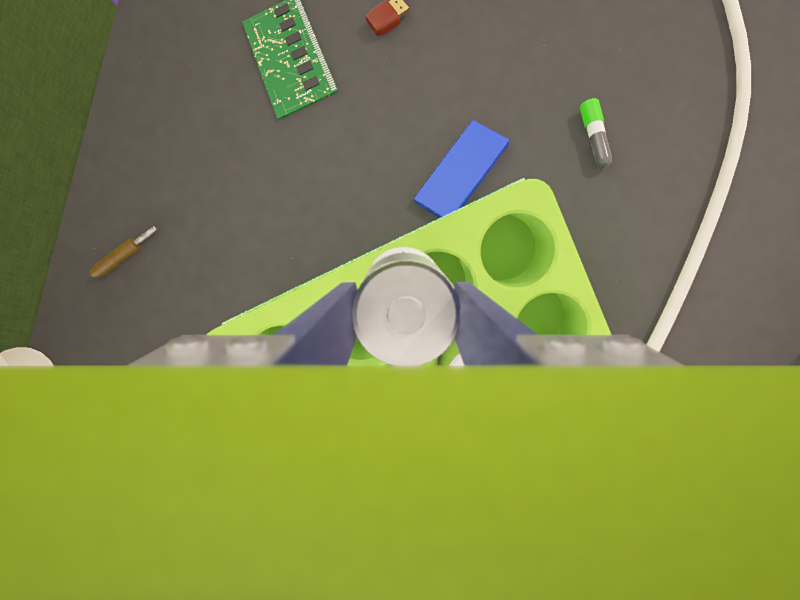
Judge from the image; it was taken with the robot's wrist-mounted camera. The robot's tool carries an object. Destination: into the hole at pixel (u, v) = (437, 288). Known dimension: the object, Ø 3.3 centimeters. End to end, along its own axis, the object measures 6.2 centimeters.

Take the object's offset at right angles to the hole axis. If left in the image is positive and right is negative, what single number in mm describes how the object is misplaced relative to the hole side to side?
+15.9 mm
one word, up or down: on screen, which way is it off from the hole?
up
